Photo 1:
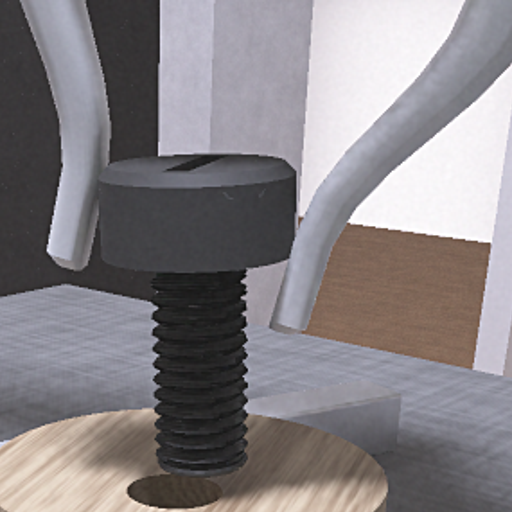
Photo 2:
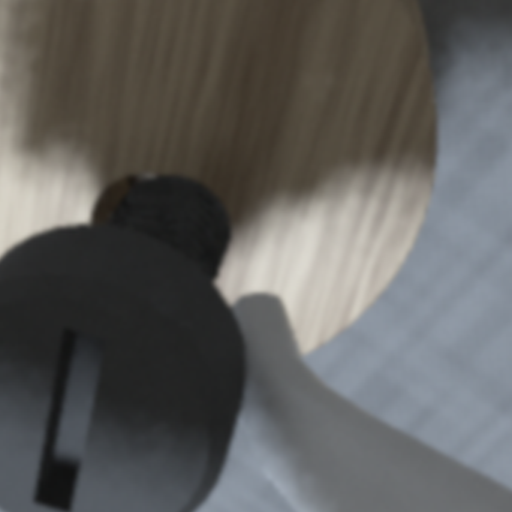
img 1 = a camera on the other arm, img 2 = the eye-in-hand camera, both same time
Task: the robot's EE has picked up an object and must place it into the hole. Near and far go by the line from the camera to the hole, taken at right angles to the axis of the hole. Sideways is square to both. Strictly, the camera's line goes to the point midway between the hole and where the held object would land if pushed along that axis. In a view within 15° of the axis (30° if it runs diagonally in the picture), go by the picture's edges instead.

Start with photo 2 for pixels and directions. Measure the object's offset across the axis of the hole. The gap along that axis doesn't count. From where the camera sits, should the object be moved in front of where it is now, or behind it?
behind

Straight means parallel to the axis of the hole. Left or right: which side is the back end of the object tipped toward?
Left

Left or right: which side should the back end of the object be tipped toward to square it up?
Right

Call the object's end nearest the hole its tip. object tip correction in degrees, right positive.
-2.5

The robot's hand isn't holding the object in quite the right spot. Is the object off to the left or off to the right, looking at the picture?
It's off to the right.

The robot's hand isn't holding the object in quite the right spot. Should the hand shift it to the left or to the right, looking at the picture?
It should shift it to the left.

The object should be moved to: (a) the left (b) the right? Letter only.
a
